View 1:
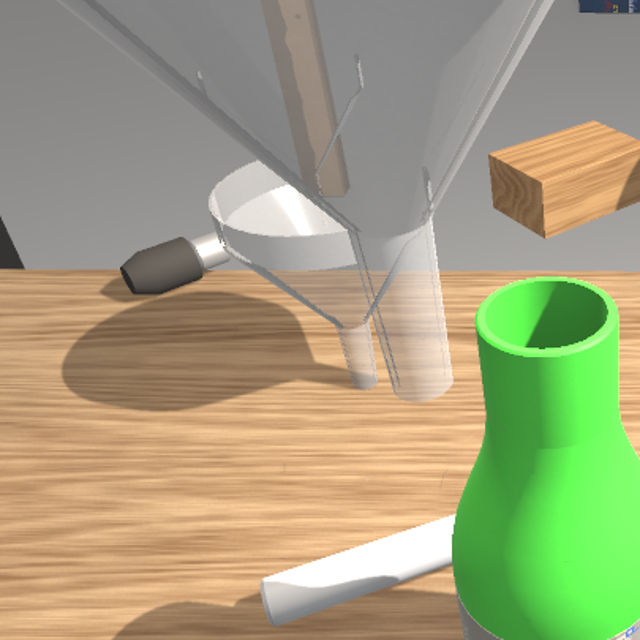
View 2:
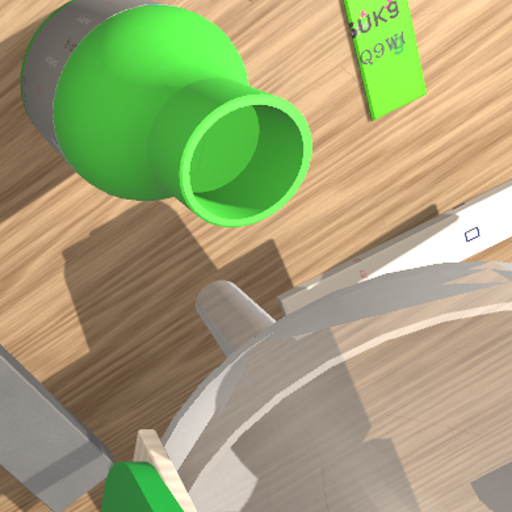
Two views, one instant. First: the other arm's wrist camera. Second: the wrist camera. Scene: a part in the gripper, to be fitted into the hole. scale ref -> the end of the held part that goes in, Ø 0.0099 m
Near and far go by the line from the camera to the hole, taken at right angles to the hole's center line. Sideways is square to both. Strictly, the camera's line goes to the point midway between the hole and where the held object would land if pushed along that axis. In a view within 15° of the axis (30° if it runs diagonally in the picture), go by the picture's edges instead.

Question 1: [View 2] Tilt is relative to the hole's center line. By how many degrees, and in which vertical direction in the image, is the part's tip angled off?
2° up
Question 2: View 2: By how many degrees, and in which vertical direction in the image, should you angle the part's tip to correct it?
2° down
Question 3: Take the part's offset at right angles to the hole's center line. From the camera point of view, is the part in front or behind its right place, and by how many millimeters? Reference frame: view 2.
Behind, 14 mm
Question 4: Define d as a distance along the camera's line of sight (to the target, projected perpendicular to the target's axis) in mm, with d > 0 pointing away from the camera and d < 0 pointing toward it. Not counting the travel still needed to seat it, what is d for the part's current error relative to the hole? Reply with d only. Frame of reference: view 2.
14
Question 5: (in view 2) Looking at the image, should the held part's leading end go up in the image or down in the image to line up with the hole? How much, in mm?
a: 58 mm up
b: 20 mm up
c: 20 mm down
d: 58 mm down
b
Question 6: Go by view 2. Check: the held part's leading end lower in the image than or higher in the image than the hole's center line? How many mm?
lower, 20 mm
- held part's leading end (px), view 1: x=423, y=384
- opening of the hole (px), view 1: x=546, y=312
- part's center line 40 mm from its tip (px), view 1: x=362, y=92
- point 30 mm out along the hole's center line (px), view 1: x=535, y=126
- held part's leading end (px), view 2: x=217, y=300
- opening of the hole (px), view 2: x=246, y=163
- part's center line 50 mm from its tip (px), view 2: x=350, y=454
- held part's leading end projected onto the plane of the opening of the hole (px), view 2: x=216, y=298
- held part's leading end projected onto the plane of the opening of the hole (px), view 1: x=424, y=389
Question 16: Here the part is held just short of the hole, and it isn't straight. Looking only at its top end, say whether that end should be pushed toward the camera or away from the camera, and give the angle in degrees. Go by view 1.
Toward the camera, 2°
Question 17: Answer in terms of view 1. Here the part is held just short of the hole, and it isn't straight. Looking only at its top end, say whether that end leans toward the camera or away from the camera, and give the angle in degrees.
Away from the camera, 2°
